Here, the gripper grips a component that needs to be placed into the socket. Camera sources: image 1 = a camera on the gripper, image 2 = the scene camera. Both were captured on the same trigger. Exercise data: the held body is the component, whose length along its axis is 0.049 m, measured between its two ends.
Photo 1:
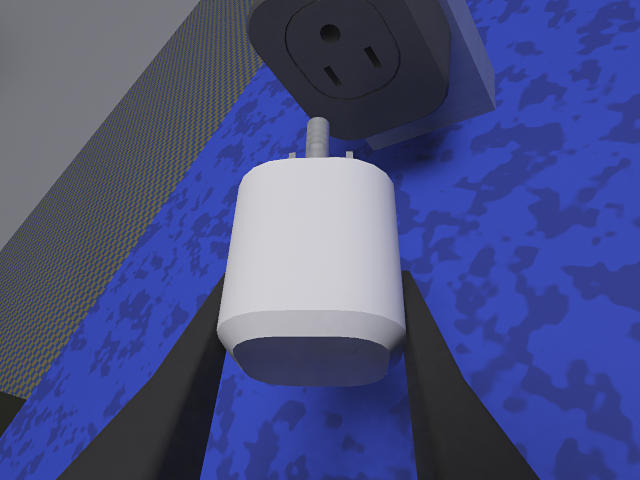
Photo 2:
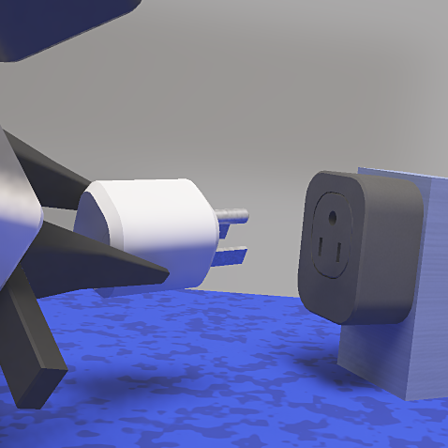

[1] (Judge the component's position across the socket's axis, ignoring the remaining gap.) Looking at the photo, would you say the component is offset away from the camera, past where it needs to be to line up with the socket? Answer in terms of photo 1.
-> No
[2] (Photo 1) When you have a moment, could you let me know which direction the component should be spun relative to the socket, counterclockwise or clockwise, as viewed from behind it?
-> Counterclockwise
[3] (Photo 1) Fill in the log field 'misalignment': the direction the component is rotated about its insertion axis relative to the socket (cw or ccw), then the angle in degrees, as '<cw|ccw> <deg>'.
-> cw 31
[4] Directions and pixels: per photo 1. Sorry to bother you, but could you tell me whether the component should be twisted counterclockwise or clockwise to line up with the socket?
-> Counterclockwise
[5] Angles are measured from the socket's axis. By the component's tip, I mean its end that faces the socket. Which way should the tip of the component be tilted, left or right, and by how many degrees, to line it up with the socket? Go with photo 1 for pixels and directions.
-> Right, 9 degrees
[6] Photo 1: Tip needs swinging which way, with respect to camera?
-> Toward the camera.
